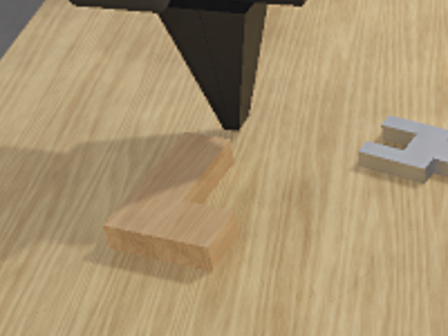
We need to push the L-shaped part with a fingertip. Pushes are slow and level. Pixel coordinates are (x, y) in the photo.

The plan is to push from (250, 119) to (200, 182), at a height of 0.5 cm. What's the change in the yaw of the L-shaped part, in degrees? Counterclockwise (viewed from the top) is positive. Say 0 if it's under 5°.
0
